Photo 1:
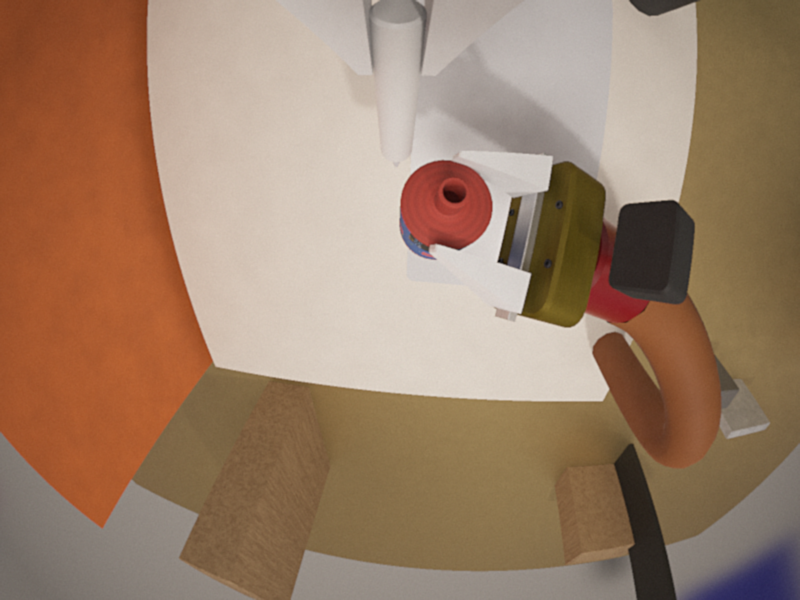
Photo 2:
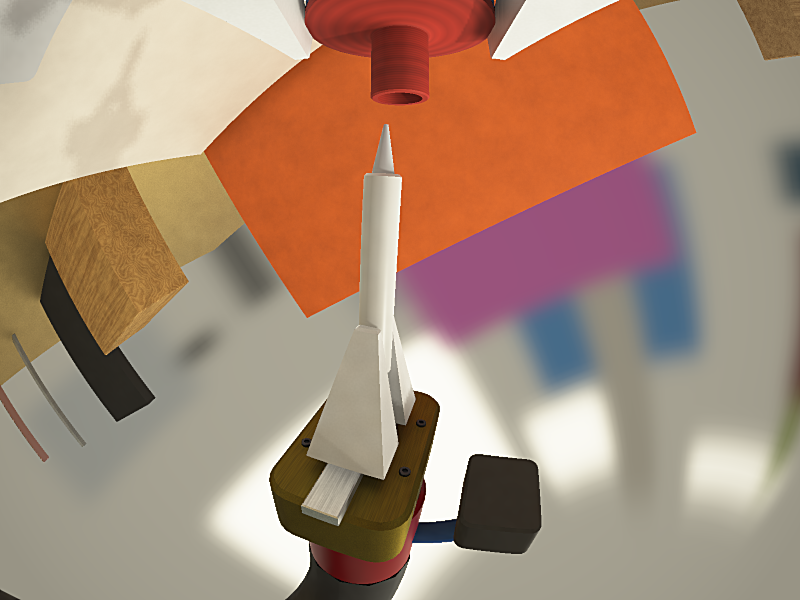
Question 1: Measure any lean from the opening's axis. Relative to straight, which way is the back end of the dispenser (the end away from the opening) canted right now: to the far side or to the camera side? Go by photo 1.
Far side
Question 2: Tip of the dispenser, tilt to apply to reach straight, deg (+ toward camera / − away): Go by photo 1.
-3°
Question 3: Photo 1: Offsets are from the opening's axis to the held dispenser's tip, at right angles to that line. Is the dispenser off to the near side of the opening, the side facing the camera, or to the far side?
far
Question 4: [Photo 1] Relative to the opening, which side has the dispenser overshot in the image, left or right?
Left
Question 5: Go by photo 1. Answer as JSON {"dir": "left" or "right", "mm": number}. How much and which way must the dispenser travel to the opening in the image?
{"dir": "right", "mm": 29.4}
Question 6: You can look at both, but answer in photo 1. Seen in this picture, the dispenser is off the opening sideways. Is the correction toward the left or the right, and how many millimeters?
Toward the right, 29.4 mm
